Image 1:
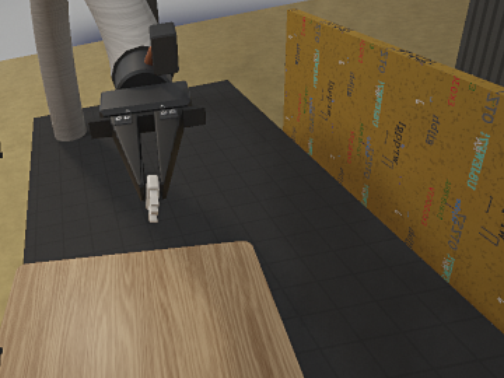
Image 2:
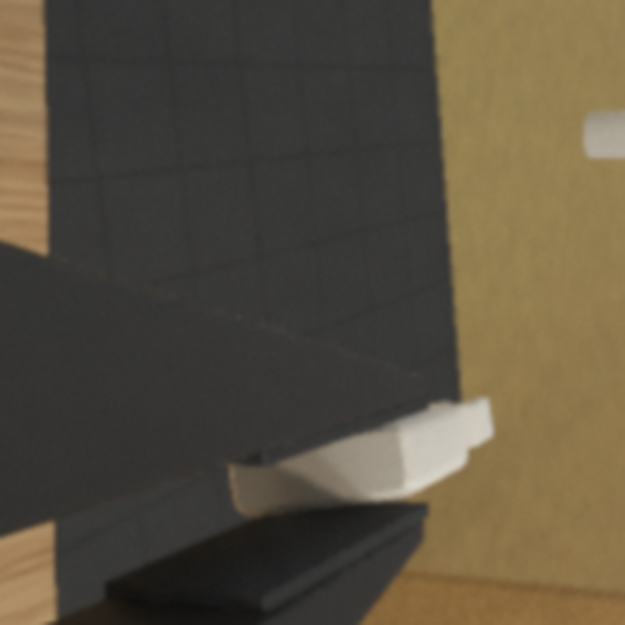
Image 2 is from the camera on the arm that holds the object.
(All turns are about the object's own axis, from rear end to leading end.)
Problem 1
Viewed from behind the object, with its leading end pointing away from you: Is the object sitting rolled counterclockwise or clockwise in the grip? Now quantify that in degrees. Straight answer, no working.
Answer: counterclockwise, 10 deg

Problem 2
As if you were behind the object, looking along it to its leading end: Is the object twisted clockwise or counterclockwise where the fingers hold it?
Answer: counterclockwise

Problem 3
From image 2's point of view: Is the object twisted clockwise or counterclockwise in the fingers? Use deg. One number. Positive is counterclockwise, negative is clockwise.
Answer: 10

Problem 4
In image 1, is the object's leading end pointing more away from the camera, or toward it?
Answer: toward
